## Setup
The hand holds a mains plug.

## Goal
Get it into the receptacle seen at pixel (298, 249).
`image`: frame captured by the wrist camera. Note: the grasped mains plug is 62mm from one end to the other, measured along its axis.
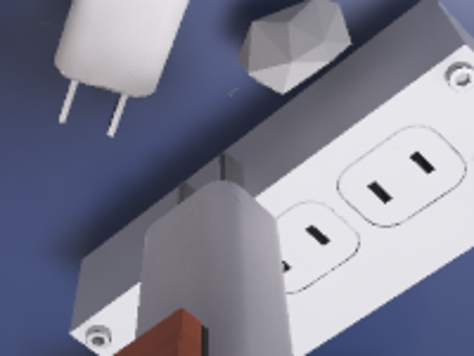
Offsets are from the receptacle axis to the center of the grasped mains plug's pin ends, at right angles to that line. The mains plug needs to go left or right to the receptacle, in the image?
Right
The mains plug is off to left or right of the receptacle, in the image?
Left
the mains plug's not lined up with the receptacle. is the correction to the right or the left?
to the right
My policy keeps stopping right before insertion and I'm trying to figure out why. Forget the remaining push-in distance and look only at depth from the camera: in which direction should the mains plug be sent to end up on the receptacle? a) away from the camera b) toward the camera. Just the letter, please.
a
